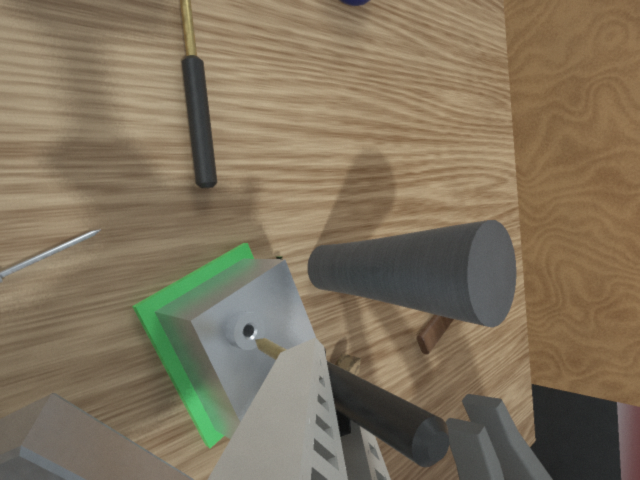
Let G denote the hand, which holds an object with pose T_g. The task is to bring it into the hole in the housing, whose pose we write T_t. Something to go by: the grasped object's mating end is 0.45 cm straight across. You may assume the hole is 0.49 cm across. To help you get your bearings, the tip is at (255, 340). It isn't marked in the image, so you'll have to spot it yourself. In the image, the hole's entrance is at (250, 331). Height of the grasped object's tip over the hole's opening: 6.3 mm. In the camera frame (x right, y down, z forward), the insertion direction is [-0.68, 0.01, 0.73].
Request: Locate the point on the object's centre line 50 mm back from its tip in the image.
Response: (330, 383)

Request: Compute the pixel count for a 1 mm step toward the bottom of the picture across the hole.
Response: 2.8

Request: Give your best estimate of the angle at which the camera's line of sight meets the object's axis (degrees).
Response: 26°

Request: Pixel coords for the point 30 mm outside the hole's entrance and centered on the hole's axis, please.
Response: (302, 343)

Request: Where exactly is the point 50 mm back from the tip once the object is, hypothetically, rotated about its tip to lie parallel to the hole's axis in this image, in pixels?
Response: (361, 367)

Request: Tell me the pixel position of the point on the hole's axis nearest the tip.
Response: (259, 333)

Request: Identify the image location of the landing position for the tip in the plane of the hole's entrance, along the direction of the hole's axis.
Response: (246, 337)

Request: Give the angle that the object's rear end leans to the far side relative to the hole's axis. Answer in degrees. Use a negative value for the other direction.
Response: -11

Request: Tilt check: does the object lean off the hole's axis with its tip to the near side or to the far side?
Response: Far side

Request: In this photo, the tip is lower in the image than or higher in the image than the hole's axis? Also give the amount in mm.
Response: Lower, 3 mm

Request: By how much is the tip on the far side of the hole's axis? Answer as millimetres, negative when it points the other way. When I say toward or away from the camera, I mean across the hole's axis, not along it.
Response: -1

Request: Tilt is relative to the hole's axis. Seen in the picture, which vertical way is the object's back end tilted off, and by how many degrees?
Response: Down, 6°

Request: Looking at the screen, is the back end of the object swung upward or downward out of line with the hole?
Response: downward
